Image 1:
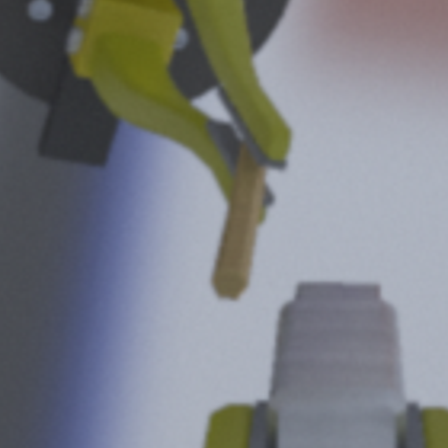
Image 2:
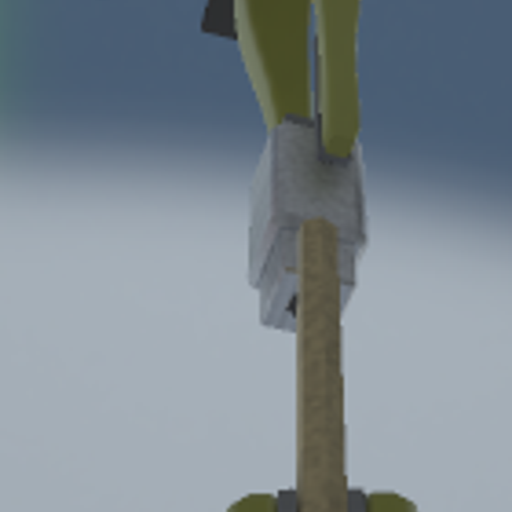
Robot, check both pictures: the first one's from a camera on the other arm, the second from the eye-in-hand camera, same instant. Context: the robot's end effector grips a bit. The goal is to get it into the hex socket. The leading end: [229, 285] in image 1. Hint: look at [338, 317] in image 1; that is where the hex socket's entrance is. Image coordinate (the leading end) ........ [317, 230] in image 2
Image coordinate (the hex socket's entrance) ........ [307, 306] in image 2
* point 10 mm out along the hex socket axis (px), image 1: [338, 274]
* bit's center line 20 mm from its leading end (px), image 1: [243, 210]
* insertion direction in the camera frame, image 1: [-0.02, 0.19, -0.98]
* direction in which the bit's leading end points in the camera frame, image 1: [-0.01, 0.20, -0.98]
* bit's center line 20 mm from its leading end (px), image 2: [319, 384]
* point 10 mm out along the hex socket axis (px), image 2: [308, 379]
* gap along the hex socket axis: 2 mm
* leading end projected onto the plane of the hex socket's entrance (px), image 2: [317, 219]
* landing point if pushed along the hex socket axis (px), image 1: [227, 292]
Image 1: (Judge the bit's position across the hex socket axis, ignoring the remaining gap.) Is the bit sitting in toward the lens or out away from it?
in
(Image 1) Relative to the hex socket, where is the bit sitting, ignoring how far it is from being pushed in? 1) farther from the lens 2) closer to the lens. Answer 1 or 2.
2
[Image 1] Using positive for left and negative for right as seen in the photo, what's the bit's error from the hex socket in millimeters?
+12 mm
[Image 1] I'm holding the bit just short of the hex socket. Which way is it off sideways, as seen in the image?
Left.
